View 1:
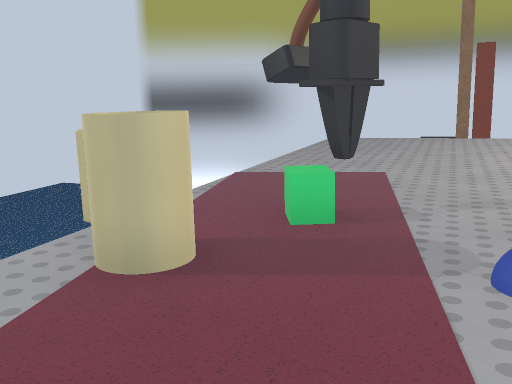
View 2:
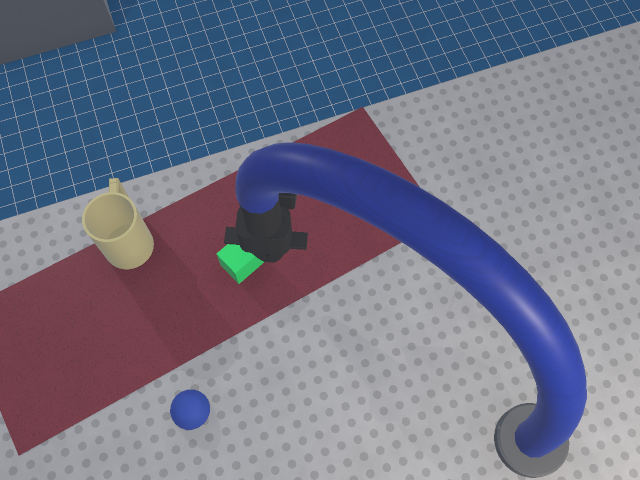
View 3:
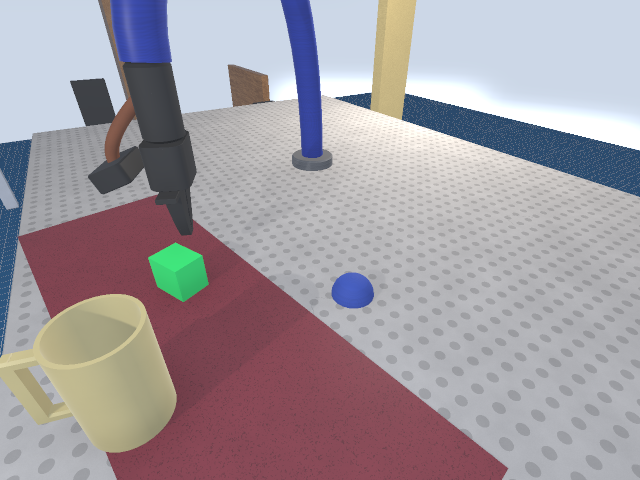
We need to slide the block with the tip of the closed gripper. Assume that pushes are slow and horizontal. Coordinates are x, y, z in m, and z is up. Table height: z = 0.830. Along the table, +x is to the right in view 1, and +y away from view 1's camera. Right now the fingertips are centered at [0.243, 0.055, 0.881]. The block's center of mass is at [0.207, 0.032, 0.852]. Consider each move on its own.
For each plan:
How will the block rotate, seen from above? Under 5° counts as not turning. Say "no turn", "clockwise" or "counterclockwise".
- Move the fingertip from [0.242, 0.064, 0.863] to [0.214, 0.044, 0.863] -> counterclockwise
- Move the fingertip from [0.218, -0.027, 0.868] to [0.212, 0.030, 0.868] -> counterclockwise
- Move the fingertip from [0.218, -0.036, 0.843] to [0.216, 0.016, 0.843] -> counterclockwise
